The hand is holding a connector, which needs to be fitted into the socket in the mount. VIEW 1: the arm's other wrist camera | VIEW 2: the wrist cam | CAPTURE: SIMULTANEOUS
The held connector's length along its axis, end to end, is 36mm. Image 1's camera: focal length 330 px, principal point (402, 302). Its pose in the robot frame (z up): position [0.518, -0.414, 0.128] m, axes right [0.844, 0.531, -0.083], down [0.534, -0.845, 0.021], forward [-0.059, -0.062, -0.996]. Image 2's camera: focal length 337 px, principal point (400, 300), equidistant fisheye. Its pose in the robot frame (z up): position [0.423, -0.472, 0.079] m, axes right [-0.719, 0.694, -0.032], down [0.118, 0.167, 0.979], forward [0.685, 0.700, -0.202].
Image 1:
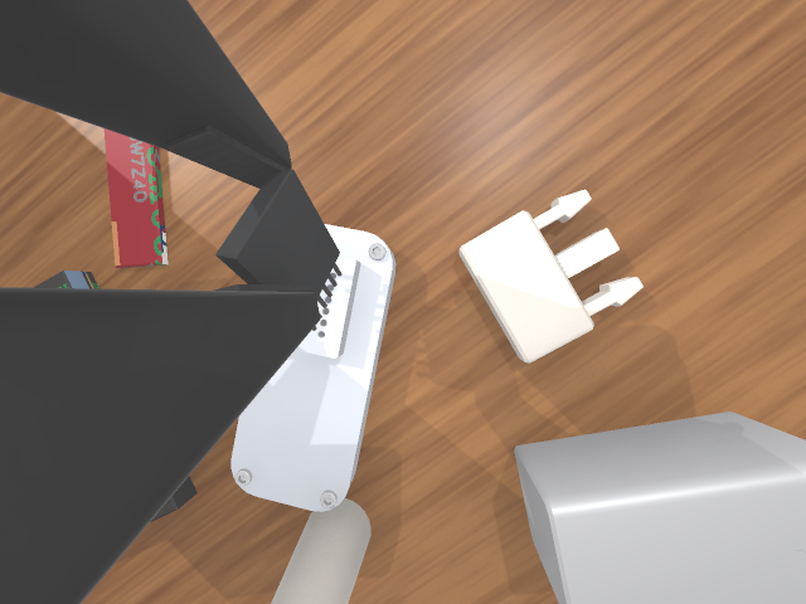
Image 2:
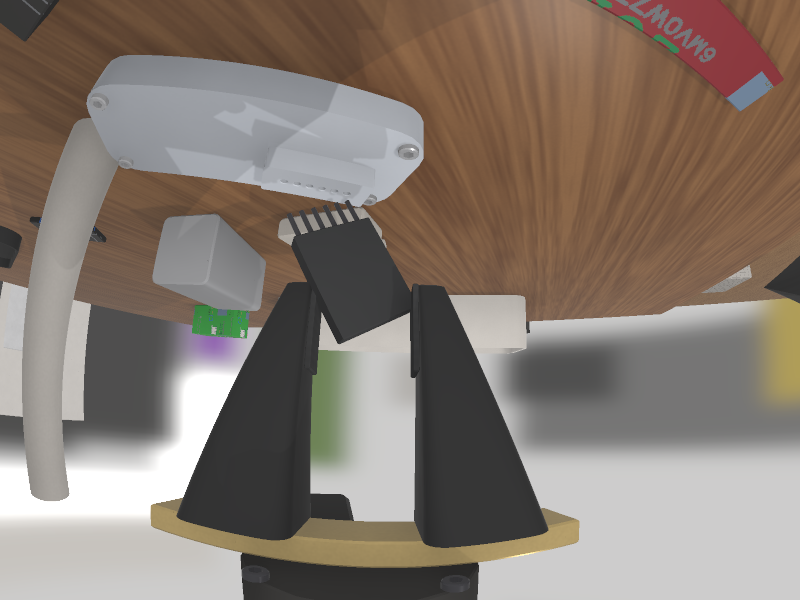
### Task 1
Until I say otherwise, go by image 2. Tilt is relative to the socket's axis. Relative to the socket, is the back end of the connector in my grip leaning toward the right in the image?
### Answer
Yes

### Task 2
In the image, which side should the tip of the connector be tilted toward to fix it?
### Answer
Right

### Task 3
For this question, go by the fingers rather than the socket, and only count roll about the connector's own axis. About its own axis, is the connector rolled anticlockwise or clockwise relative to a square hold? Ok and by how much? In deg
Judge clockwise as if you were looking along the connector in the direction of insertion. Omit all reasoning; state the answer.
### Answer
Clockwise, 25.0°

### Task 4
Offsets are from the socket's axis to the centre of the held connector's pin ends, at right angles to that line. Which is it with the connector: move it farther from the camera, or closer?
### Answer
Move it closer to the camera, 1.7 mm.

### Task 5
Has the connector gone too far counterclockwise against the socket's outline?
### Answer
No

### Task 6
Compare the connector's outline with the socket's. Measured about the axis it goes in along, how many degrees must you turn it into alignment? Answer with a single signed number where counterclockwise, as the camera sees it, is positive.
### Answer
+2.9 degrees
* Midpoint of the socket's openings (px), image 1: (326, 305)
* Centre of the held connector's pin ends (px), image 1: (327, 300)
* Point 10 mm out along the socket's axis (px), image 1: (315, 306)
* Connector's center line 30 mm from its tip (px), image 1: (271, 228)
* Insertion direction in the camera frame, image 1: [0.08, -0.02, 1.00]
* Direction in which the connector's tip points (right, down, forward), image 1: [0.17, 0.47, 0.86]
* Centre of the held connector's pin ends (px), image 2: (319, 207)
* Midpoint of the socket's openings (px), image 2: (315, 187)
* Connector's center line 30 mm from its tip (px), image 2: (369, 304)
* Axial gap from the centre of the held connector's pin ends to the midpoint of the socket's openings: 5.0 mm
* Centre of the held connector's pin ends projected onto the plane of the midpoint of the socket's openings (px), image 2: (321, 191)
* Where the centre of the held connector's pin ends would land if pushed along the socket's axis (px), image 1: (332, 300)
